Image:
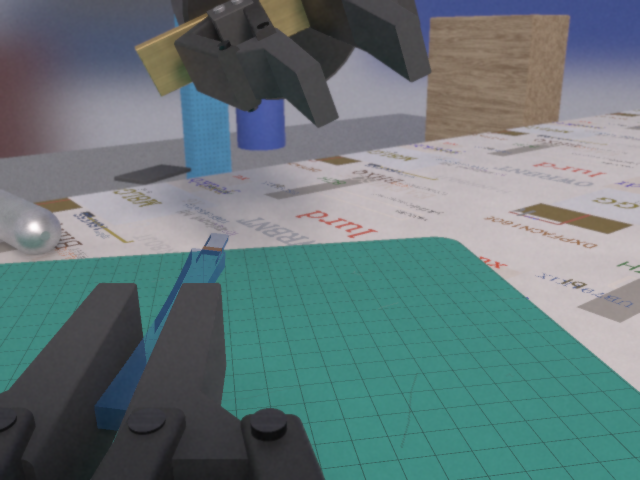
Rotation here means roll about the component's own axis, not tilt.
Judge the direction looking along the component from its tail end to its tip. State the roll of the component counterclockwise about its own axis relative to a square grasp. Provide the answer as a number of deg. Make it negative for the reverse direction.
-5.9

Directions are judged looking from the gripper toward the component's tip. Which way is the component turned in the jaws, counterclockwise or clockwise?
Clockwise
